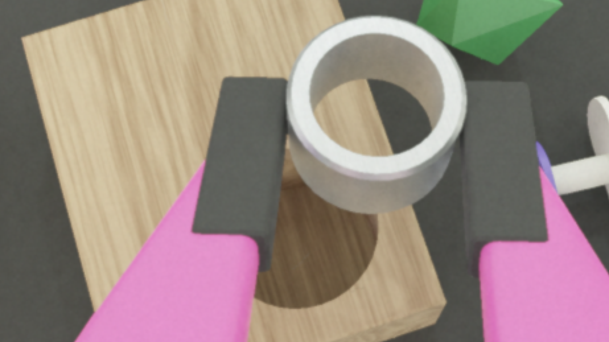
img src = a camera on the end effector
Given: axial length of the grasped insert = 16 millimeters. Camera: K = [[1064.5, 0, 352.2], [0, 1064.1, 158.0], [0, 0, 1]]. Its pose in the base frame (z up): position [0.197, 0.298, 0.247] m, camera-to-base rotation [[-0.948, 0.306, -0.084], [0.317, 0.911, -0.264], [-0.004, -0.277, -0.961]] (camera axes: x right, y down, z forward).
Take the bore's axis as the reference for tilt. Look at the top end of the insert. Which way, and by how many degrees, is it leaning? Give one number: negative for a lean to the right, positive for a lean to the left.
-3°
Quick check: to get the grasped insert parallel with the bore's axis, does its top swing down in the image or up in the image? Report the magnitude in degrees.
5° down
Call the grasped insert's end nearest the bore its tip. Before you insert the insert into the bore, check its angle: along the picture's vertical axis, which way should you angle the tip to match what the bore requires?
Up
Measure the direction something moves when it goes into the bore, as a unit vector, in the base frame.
[0.00, 0.00, -1.00]
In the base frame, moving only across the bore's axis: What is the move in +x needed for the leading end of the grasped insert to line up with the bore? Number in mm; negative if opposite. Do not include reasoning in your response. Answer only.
15.5
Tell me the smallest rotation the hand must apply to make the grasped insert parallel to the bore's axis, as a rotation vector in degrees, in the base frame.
[-4, 4, 0]
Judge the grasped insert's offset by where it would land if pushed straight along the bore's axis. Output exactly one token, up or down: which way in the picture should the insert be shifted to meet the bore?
down
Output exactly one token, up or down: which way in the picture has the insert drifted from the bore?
up
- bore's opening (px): (296, 226)
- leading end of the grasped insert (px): (370, 135)
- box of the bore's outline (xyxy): [214, 148, 378, 308]
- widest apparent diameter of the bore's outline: 164 px
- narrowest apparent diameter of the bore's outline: 159 px
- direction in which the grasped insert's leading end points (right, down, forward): [-0.04, 0.35, 0.93]
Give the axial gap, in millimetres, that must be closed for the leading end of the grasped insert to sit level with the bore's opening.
Can't tell exactly when looking along the axis: roughly 6 to 25 mm. A side view would settle it.
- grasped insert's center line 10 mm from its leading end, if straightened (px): (371, 115)
